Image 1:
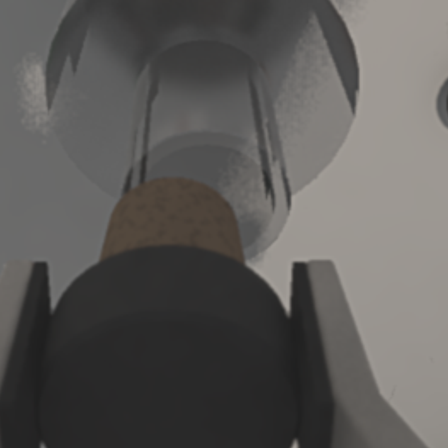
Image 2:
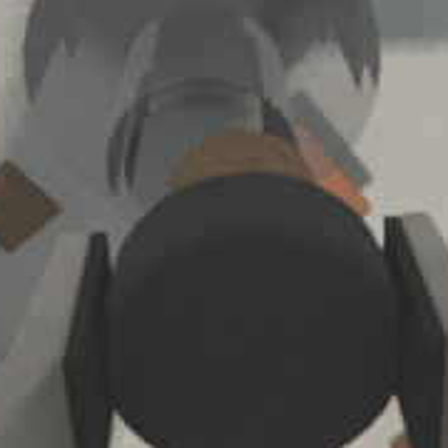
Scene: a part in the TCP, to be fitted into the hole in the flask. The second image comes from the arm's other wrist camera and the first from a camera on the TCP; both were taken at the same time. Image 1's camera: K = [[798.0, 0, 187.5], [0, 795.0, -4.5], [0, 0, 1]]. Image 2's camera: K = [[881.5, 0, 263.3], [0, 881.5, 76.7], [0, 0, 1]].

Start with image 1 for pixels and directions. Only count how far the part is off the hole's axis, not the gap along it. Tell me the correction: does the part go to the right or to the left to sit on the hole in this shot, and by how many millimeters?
To the right, 6.9 millimeters
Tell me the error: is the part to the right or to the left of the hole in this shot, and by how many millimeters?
To the left, 6.9 millimeters
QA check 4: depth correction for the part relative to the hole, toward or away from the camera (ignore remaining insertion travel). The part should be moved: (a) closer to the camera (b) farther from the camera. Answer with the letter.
b
